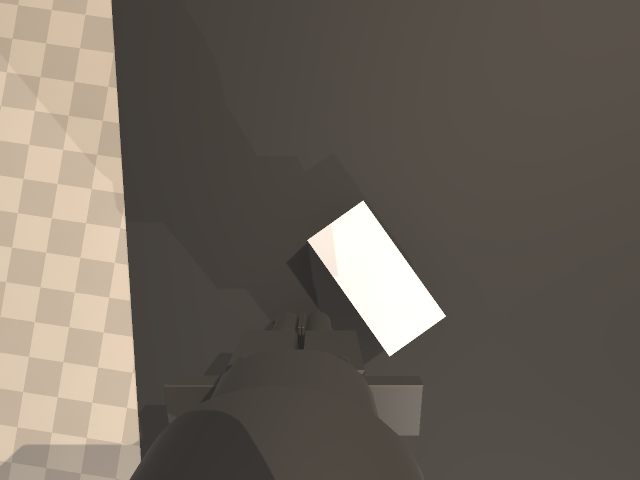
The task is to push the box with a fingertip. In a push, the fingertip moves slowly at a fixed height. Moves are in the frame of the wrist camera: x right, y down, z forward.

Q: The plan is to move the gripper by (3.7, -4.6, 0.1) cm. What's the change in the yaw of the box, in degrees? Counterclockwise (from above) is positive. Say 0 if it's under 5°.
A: -35

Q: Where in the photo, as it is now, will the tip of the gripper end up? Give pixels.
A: (371, 244)
